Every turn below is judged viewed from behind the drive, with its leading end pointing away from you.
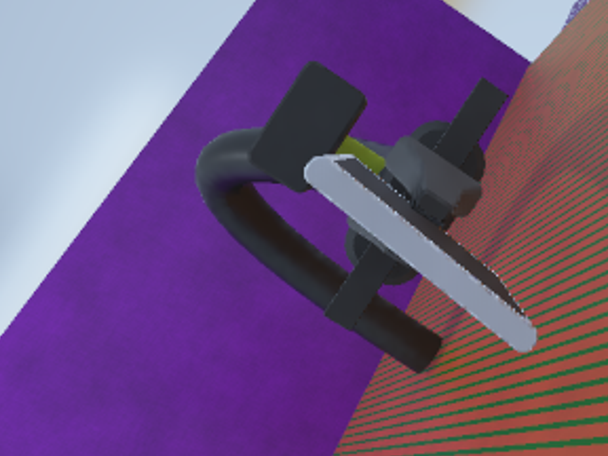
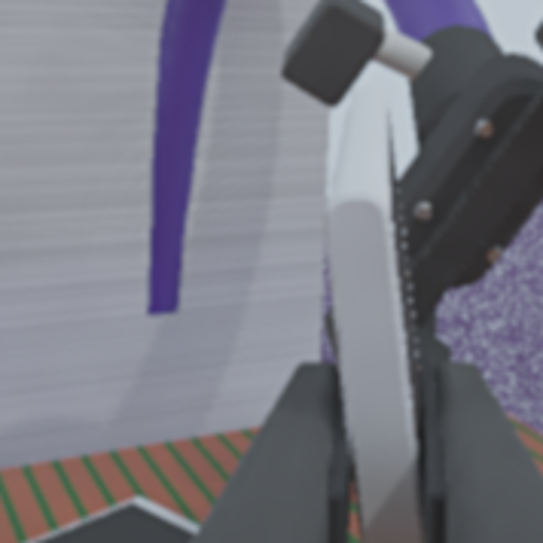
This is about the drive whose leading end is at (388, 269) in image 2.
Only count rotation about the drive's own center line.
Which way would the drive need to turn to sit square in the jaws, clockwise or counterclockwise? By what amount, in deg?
6 deg clockwise
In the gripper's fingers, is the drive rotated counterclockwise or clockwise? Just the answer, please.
counterclockwise
